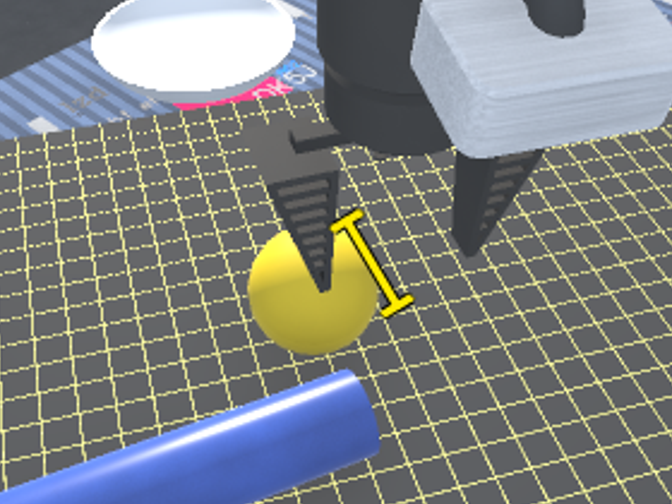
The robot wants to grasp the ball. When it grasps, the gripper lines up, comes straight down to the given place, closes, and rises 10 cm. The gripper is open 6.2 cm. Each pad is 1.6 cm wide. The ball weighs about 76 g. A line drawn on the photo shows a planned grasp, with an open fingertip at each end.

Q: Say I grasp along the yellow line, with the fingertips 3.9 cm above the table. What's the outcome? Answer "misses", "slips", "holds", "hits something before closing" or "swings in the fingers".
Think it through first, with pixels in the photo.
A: Open fingertips: [346, 220] and [397, 305]
Way in: clear.
The fingers overlap it by 1.4 cm from their tips.
They meet a corner or a slope.
That's too steep for friction to hold.
Answer: slips
